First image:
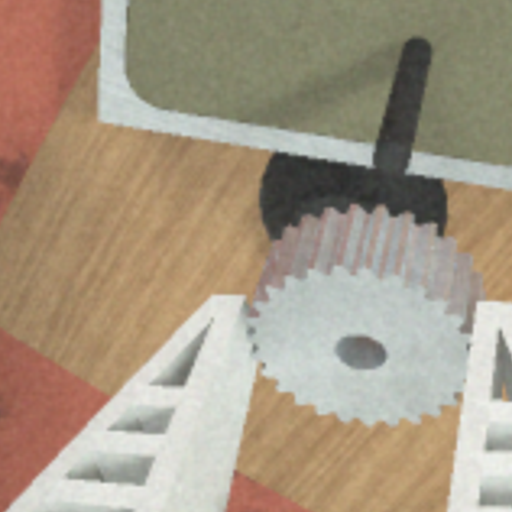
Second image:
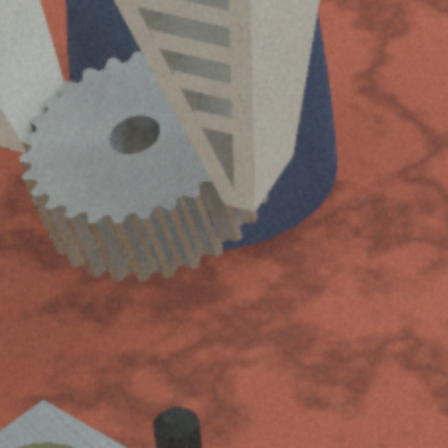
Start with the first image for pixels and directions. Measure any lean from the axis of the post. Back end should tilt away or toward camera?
toward
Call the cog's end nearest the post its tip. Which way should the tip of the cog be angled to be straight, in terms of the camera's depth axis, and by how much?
Away from the camera, 13°
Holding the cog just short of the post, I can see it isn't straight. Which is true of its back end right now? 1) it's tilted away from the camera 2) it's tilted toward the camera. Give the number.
1
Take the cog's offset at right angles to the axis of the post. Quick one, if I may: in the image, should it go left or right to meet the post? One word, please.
left
